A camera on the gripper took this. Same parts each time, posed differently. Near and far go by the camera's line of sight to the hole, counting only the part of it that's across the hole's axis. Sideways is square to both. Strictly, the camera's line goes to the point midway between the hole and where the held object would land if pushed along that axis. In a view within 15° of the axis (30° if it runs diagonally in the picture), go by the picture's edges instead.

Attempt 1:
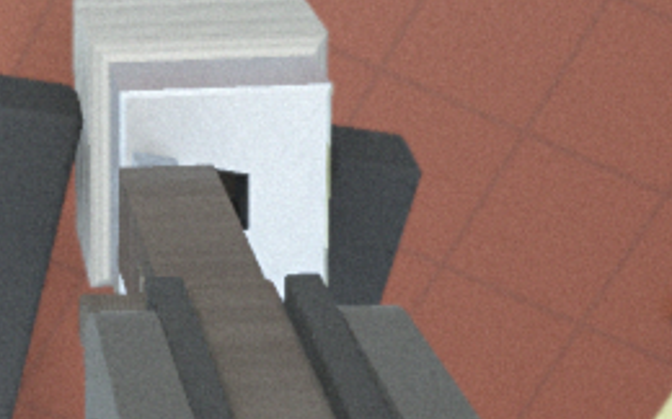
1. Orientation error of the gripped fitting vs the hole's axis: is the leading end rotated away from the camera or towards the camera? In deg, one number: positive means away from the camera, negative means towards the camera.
-1
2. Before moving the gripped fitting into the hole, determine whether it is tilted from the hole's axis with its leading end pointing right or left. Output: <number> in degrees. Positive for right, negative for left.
0

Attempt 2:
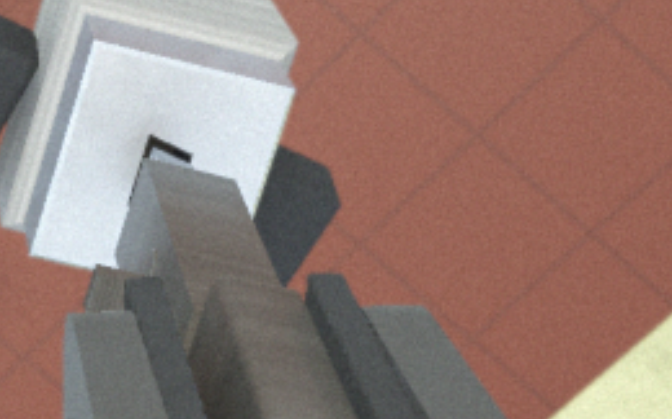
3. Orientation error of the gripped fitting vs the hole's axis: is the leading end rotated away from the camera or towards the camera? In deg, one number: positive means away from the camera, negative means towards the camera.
0
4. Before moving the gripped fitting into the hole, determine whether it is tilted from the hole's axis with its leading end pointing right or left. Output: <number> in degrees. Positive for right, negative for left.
0

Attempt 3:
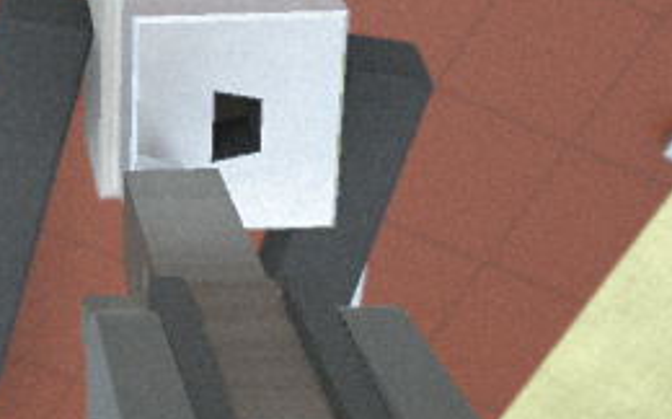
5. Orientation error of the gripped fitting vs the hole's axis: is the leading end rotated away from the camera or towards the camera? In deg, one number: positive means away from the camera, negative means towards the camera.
6
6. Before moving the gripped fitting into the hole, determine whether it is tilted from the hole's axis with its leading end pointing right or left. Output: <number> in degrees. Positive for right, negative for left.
-2

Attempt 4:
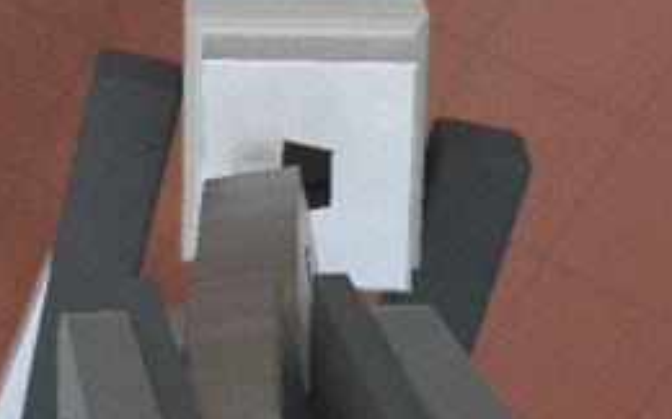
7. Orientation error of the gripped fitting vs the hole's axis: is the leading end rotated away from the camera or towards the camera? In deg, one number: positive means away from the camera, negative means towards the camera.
-1
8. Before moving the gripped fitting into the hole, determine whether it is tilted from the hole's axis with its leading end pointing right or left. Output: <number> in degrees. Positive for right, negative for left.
2

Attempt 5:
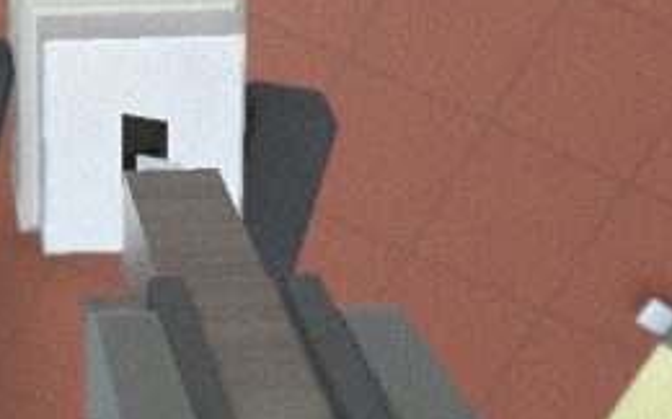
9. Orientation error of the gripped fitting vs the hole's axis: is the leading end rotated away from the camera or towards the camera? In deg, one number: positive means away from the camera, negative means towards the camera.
0
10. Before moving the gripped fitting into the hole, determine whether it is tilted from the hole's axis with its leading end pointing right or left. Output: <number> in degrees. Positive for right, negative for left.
0

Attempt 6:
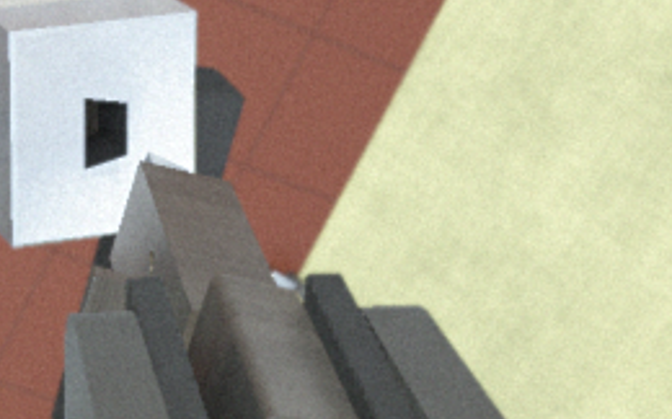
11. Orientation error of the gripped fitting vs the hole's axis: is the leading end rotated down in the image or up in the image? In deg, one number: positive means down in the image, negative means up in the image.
-2
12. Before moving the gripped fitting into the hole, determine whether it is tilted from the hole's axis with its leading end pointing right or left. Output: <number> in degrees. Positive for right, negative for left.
15

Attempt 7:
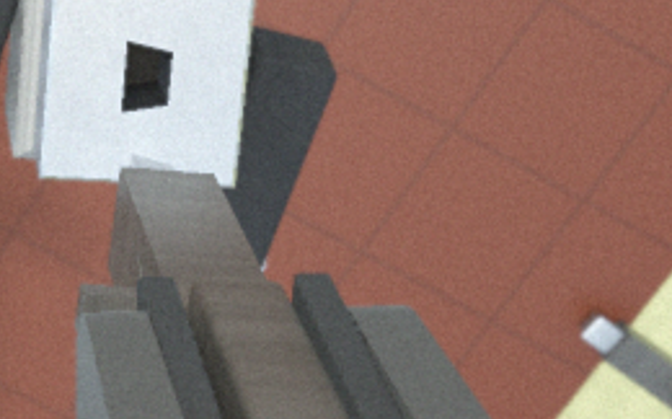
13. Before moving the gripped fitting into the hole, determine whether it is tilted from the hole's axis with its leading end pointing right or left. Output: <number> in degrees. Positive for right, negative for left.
-1

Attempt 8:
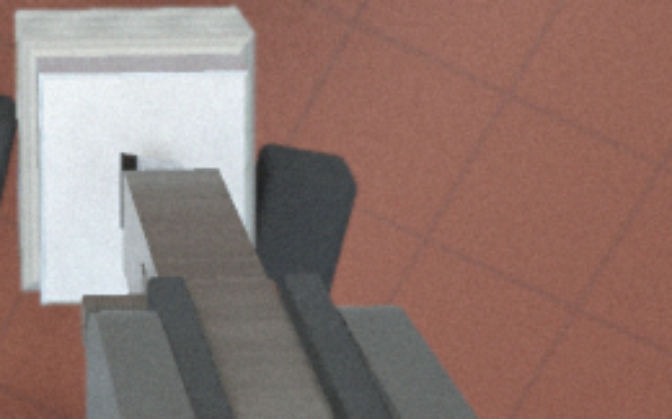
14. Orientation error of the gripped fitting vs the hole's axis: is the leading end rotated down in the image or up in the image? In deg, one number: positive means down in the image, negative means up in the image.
-7
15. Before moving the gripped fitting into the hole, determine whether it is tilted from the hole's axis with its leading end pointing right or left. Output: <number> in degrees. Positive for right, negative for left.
-3
